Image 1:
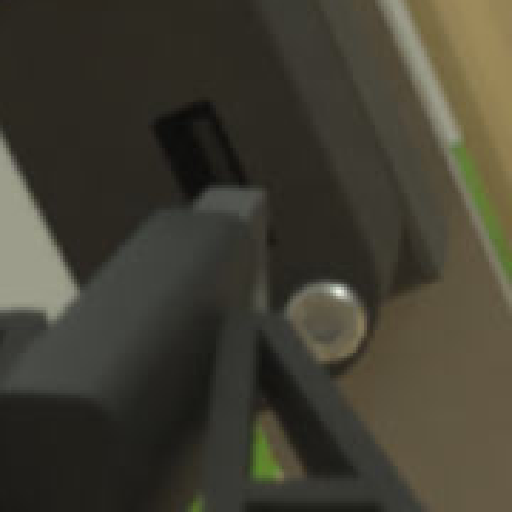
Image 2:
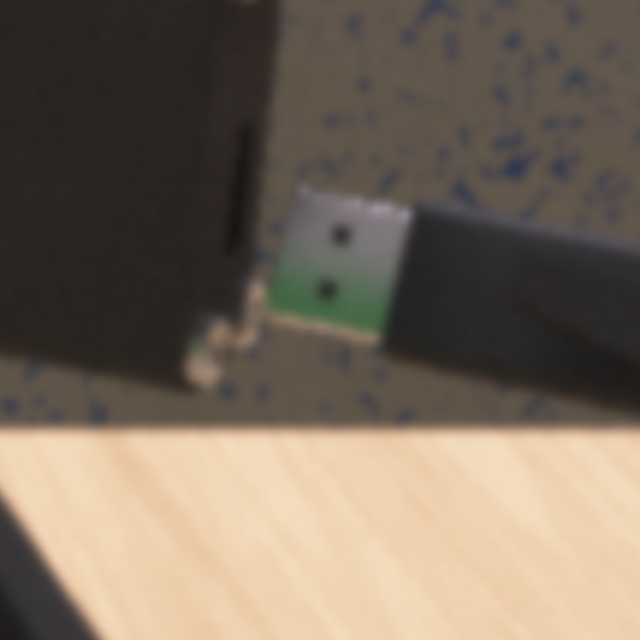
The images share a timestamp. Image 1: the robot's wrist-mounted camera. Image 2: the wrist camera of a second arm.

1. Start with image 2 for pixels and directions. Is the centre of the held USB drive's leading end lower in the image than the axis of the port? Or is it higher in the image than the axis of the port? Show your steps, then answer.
Tip at [283, 254], port at [239, 189]
Gap along the axis ≈ 4.8 mm
Pushed straight in, it lands at [234, 245]
Its miss has a component of 56.5 px toward the bottom of the picture
Scale that way ≈ 10.6 px/mm
Offset = 56.5 / 10.6 = 5.3 mm
So: Lower
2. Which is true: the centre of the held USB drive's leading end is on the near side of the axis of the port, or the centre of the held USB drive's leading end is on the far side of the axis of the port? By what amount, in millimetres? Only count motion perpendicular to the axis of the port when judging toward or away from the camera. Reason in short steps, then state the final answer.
Image 2: tip at [283, 254], port at [239, 189]
Image 1: tip at [238, 264], port at [213, 184]
Let g be the gap along the axis, d the offset away from image 2's camera, and s the offset downward in image 2
s ≈ 5.3 mm
In image 2 it looks 5.1 mm out along the axis: 0.97 g + 0.25 d = 5.1
In image 1 it looks 5.0 mm across the axis (right is positive): 0.74 d + 0.68 s = 5.0
Solving: g = 4.8 mm, d = 1.9 mm
So: Far side, 1.9 mm
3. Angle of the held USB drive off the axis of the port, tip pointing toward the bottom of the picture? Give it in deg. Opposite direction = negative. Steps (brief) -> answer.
Tip at [283, 254]
20 mm back along its center line: [487, 297]
If it were straight, that would be at [490, 293]
The difference has a component of 5.0 px toward the bottom of the picture
At about 10.84 px/mm, that's 5.0 / 10.84 = 0.5 mm
Its back end leans asin(0.5 / 20) = 1° that way, so its tip points toward the top of the picture
So: -1
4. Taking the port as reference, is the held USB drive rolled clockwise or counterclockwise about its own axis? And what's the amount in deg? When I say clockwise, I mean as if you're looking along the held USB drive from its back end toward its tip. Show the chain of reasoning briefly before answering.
Across its tip, its midline runs from [267, 316] to [298, 193]
Matched to the port, that would run from [276, 314] to [290, 193]
So it's rolled about 25° clockwise
So: Clockwise, 25 degrees
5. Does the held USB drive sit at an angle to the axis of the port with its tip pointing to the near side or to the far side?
Far side
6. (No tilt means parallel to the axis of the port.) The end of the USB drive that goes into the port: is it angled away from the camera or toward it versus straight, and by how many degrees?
Away from the camera, 4°
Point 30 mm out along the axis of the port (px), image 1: [139, 288]
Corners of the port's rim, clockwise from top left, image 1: [148, 122], [209, 95], [278, 245], [218, 270]
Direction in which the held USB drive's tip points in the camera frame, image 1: [0.15, -0.37, 0.92]
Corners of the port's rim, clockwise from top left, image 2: [238, 129], [253, 117], [240, 246], [224, 260]
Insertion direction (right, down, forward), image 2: [-0.92, -0.19, 0.34]
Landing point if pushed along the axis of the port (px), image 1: [247, 248]
